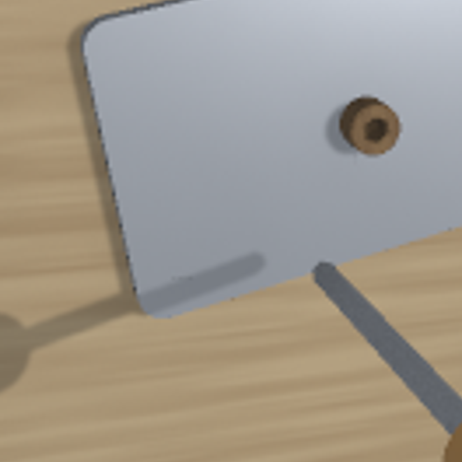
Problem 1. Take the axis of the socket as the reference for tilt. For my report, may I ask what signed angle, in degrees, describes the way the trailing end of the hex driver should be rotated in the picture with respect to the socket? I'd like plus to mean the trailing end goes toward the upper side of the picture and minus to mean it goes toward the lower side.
-5.1°
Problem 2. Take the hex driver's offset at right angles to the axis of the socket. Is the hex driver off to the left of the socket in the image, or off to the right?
It's off to the left.
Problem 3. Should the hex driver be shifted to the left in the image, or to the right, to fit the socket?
It should be shifted to the right.
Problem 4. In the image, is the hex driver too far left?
Yes
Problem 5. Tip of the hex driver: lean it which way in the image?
Left
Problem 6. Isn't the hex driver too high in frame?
No
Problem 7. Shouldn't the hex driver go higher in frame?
Yes
